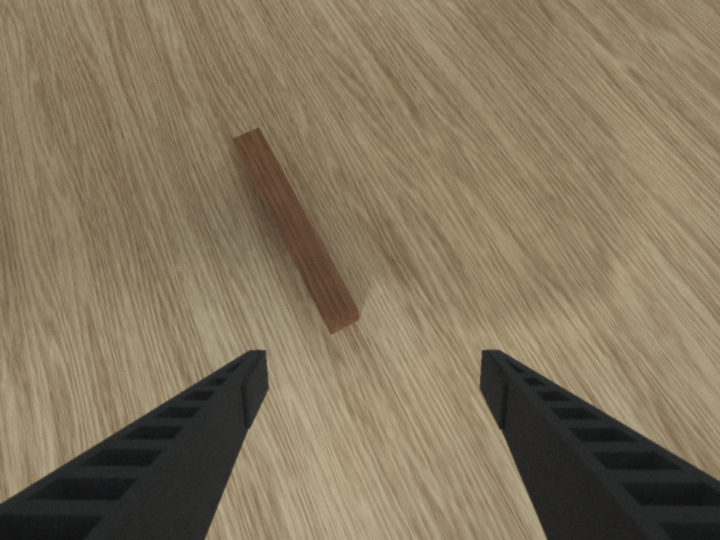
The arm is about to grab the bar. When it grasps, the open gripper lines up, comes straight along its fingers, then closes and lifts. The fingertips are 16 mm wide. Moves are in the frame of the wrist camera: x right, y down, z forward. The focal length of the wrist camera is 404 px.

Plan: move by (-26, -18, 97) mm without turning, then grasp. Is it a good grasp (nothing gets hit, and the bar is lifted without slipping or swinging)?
Yes.
